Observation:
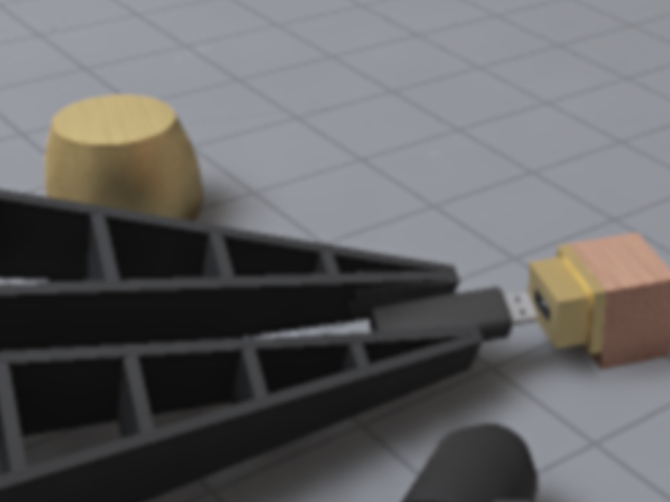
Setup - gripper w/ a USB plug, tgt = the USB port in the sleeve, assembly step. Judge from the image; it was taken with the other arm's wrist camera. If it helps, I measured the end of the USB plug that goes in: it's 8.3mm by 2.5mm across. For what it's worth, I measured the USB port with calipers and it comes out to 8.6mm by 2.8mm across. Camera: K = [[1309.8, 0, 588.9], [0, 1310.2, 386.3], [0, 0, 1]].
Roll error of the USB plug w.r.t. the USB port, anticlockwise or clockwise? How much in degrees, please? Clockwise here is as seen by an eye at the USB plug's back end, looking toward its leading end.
Unclear from this view: somewhere between 52.0° clockwise and 15.0° clockwise. I'd look again from closer, or from another side.

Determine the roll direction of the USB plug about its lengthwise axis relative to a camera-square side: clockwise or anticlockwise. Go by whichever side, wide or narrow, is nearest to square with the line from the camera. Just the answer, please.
Anticlockwise

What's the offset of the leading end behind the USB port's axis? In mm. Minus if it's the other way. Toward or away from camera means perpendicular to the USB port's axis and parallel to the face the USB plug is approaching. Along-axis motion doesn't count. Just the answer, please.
0.0

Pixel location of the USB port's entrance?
(542, 305)

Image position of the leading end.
(532, 306)

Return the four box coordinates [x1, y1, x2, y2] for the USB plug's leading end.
[526, 292, 538, 321]

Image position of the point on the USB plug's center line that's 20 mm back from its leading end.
(451, 320)

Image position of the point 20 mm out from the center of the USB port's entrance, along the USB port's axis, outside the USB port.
(462, 319)

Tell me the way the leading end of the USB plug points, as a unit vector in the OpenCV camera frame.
[0.92, -0.18, 0.35]

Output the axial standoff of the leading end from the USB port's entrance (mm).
2.6

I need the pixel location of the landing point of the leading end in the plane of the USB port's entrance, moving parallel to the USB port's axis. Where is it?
(542, 304)
